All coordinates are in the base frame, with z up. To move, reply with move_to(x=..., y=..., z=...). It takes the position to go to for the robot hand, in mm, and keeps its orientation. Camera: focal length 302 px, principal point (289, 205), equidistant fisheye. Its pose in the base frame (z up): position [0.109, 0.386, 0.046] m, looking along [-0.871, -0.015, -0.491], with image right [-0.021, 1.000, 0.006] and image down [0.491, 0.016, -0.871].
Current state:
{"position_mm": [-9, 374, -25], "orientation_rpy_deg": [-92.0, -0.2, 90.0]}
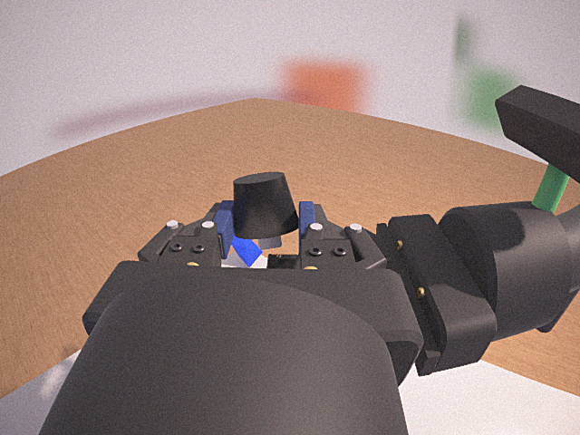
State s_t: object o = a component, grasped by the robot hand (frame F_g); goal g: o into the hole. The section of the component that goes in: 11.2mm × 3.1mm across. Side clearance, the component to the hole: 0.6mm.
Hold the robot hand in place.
move_to(x=-9, y=374, z=-25)
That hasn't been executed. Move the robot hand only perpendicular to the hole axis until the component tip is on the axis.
move_to(x=-1, y=383, z=-25)
